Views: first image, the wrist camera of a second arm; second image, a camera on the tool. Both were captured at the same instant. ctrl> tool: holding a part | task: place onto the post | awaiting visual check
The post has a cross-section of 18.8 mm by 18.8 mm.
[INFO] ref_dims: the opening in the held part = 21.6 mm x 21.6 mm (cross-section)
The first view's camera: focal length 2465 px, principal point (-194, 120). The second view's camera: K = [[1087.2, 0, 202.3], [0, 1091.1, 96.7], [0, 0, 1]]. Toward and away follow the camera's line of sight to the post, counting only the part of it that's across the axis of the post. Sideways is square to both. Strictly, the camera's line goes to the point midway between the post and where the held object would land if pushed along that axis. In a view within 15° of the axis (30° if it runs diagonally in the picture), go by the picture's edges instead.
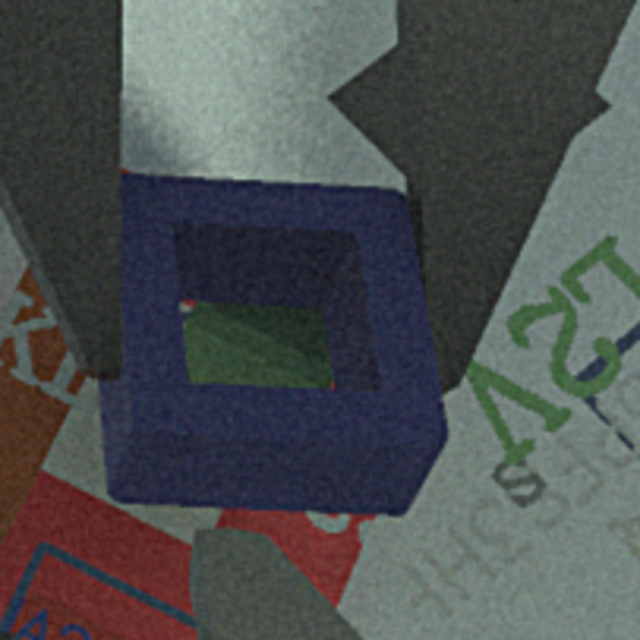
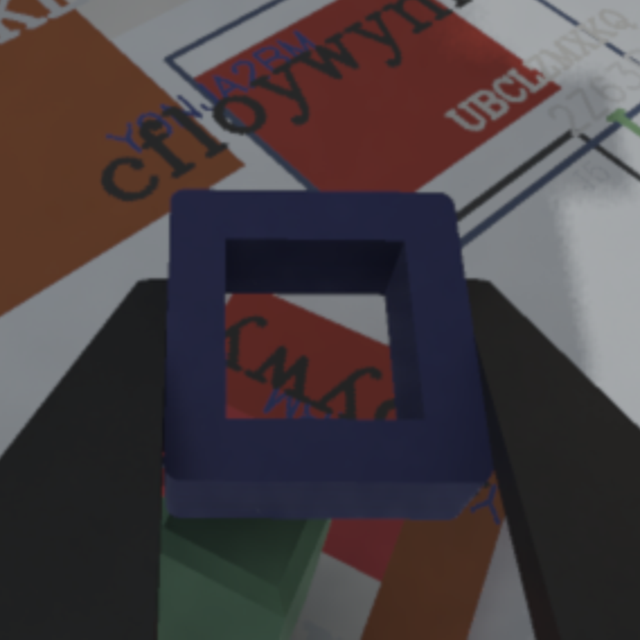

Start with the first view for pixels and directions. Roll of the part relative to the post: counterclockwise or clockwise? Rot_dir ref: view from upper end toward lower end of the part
Counterclockwise
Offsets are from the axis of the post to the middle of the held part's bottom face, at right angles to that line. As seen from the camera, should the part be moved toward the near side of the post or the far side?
far
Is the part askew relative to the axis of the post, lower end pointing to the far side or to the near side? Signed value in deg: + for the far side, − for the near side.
-10
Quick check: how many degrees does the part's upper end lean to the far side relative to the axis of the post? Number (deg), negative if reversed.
10
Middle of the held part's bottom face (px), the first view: (243, 380)
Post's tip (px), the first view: (290, 287)
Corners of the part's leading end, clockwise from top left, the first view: (86, 250), (369, 265), (411, 518), (107, 504)
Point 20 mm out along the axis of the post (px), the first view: (328, 215)
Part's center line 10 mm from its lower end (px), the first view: (263, 333)
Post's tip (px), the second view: (246, 501)
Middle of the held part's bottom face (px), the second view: (306, 374)
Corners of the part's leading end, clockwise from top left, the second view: (170, 247), (428, 250), (462, 520), (164, 518)
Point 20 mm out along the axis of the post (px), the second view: (261, 419)
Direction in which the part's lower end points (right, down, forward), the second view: [-0.02, 0.57, 0.82]
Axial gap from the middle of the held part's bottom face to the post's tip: 4.8 mm
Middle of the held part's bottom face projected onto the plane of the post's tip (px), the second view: (302, 393)
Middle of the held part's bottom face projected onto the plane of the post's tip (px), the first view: (235, 395)
